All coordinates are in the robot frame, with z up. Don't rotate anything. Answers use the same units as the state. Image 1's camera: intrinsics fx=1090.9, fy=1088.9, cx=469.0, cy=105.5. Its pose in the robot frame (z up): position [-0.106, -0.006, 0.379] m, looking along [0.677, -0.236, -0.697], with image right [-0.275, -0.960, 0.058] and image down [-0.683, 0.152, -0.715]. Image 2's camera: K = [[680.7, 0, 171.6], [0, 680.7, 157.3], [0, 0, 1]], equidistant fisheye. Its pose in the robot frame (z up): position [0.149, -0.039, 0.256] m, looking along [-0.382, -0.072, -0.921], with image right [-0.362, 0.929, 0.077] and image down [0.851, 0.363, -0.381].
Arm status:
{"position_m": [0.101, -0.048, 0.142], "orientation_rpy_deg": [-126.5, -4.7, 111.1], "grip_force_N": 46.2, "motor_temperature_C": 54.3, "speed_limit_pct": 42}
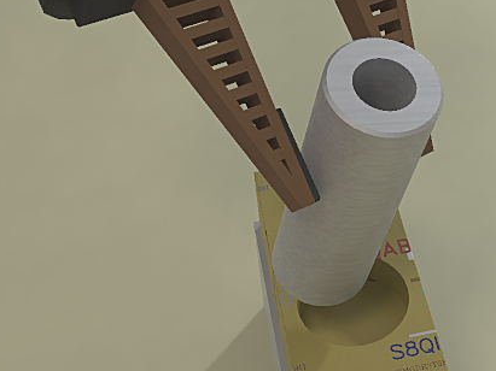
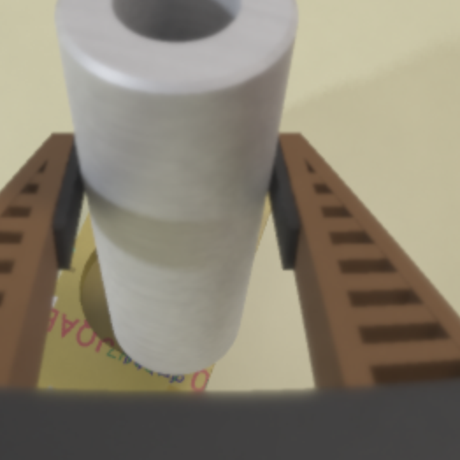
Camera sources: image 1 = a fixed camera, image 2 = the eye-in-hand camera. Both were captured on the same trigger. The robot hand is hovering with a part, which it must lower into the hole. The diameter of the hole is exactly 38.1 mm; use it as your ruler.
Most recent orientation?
[-126.5, -4.7, 111.1]
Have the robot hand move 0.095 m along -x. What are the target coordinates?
[0.006, -0.048, 0.142]
